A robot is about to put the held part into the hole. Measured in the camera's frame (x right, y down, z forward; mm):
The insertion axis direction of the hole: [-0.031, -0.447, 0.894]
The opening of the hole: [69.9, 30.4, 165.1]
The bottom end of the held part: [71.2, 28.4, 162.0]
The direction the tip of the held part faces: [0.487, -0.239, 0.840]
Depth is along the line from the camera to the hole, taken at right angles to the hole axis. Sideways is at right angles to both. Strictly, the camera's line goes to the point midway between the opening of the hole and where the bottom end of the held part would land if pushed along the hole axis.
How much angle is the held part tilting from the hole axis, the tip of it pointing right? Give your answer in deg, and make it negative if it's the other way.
+18
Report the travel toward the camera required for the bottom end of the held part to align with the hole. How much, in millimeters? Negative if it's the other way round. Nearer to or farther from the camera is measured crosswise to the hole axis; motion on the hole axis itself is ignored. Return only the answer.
-1.8
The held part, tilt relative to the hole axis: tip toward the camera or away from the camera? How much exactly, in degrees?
Away, 27 degrees
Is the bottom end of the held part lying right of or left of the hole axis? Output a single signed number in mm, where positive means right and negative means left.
+2.9
